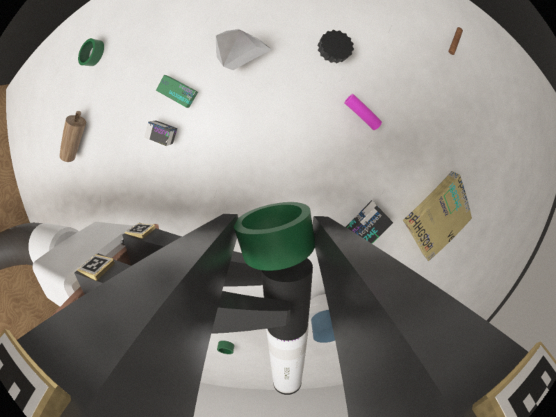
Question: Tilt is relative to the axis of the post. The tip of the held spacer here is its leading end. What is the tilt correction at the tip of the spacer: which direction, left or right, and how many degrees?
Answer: Left, 9.8°

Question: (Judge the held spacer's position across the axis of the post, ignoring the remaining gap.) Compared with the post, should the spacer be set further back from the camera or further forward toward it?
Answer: Further forward

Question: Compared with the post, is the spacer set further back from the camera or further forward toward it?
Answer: Further back

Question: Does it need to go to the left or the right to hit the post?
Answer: right

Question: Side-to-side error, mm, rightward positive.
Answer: -3.6 mm
